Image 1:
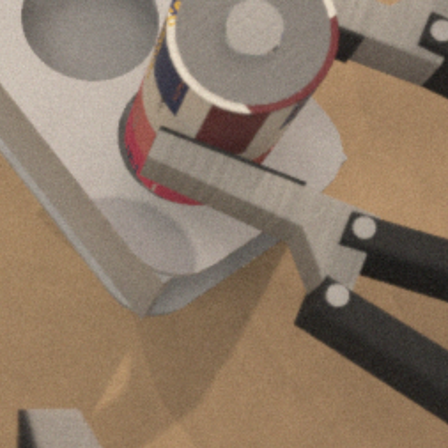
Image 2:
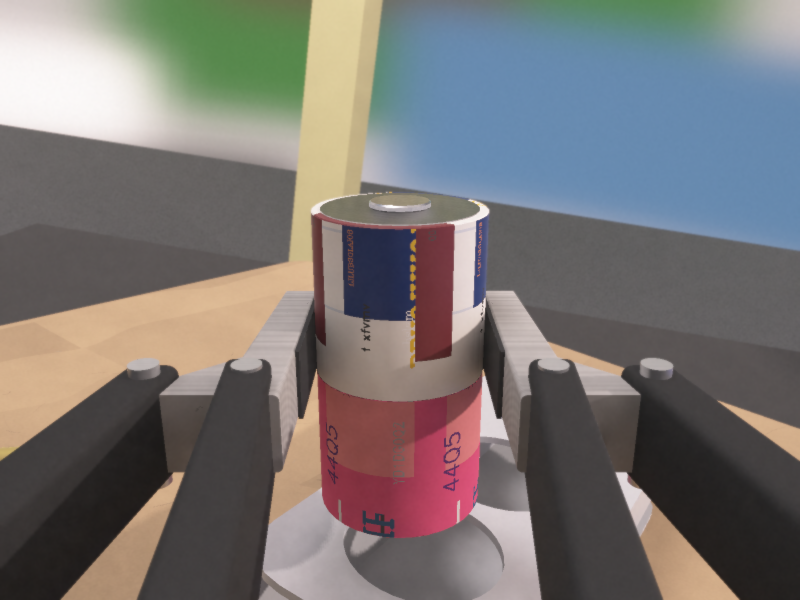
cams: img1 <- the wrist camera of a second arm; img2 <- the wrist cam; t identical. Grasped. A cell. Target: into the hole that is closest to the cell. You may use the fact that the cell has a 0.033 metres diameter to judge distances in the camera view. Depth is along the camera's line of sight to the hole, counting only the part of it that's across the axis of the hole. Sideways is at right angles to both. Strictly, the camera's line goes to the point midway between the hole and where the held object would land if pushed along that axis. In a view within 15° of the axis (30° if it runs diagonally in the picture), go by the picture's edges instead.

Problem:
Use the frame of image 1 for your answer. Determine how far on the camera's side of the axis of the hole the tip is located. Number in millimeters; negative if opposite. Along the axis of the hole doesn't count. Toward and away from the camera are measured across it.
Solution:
7.1

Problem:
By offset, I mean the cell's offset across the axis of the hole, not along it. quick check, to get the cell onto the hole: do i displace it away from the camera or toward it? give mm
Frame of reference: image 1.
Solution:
away from the camera, 7.1 mm

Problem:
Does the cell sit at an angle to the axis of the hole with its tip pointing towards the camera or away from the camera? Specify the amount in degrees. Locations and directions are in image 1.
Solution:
away, 8°

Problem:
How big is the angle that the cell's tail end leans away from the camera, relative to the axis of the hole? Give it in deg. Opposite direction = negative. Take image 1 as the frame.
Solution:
-8
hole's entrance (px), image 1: (188, 139)
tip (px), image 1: (194, 139)
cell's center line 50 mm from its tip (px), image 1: (240, 53)
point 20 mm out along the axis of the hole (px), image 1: (208, 100)
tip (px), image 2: (399, 490)
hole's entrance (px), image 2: (423, 545)
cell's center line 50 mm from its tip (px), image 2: (399, 264)
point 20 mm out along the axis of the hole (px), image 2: (437, 467)
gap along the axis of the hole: 13.7 mm
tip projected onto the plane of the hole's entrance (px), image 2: (391, 543)
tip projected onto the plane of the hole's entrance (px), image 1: (180, 164)

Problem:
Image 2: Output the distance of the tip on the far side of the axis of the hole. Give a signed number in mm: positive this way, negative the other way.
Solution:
-1.5

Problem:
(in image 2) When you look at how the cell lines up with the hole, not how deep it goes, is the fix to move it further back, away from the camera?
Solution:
Yes
